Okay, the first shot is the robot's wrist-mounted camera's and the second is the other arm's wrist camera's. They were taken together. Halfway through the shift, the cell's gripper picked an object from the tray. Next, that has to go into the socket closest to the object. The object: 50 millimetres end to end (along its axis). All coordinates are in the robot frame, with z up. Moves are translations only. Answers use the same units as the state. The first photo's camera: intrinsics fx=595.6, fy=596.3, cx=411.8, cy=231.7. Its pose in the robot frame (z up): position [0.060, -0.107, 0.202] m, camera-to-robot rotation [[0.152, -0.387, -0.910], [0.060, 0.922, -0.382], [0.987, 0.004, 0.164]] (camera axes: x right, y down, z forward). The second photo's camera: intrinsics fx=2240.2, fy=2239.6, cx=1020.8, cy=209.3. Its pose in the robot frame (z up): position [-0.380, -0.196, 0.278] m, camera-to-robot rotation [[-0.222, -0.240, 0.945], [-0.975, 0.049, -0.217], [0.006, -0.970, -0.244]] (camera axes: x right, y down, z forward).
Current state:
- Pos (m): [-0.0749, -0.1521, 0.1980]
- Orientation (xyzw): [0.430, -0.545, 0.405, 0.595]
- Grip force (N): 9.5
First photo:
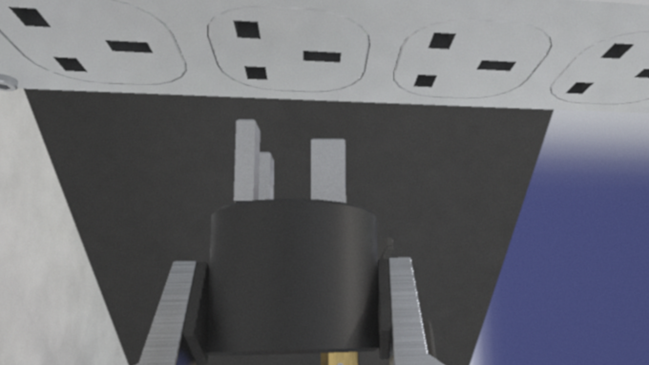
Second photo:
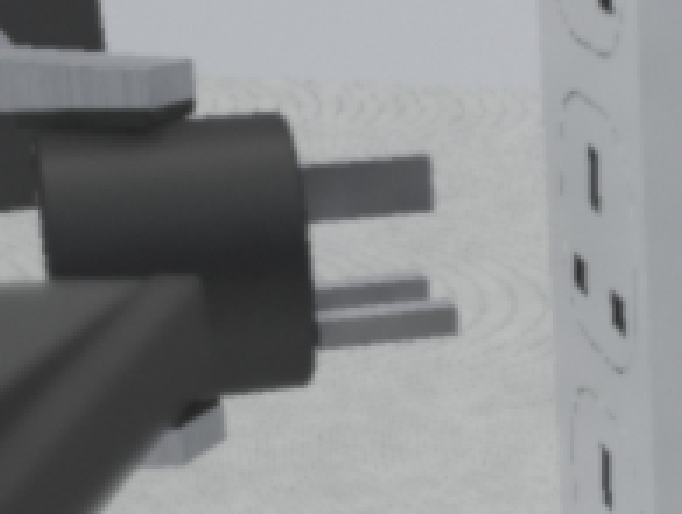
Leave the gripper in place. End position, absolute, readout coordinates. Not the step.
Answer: [-0.0749, -0.1521, 0.1980]
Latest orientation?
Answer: [0.430, -0.545, 0.405, 0.595]
